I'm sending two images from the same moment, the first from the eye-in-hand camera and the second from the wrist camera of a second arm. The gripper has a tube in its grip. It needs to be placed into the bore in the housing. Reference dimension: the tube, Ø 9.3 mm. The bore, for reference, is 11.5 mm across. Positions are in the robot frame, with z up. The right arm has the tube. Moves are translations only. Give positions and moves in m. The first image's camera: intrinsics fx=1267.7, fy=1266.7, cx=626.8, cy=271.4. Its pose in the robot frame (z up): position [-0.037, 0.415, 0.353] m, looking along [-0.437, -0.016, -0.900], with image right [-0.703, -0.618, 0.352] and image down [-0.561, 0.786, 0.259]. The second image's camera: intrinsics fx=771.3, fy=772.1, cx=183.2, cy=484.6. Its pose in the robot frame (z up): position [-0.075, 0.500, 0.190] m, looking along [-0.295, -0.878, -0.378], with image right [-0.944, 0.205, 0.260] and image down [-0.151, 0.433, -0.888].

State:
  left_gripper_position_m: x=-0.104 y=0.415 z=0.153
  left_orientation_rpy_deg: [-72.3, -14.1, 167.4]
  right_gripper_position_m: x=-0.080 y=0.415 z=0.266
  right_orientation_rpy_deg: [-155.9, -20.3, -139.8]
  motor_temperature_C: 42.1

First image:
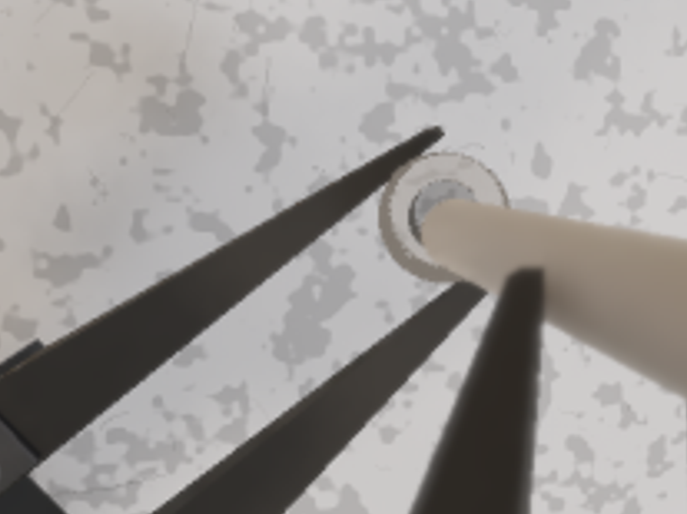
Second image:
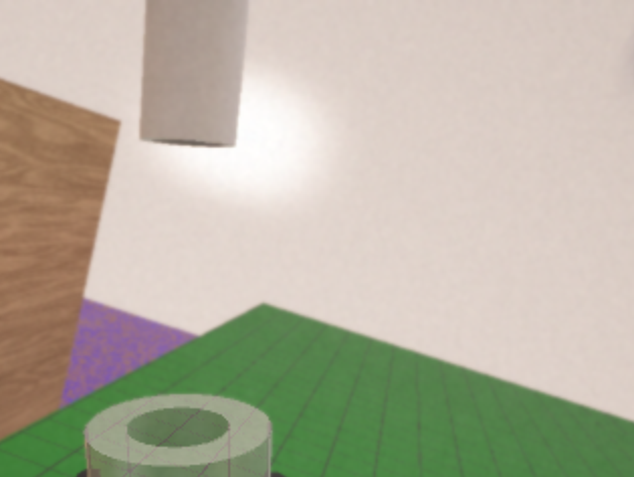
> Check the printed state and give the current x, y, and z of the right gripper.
x=-0.080 y=0.415 z=0.266

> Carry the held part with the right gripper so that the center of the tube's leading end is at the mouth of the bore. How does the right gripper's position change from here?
x=-0.006 y=0.000 z=-0.028

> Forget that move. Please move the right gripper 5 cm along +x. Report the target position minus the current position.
x=0.050 y=0.000 z=0.000
